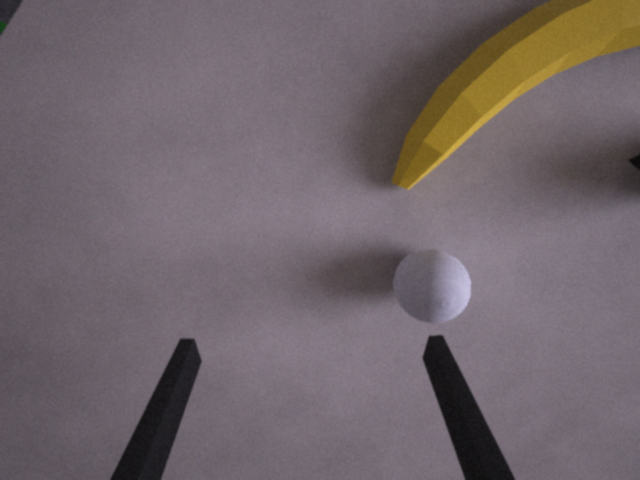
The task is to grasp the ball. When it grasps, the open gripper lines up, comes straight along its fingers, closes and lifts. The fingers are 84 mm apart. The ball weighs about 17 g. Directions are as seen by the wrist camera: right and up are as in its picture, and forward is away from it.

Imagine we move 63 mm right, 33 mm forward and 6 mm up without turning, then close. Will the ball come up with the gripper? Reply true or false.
false

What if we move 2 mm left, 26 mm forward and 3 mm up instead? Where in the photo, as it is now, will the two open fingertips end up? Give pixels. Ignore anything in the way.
(216, 322) and (401, 320)

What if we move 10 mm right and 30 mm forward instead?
(245, 327) and (424, 325)

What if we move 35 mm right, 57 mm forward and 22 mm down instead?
(303, 352) and (452, 350)

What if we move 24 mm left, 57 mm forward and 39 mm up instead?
(195, 242) and (347, 241)

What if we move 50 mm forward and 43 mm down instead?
(236, 397) and (393, 395)

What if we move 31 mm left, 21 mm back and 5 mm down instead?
(65, 393) and (347, 389)

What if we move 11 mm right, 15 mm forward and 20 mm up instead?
(240, 289) and (439, 287)
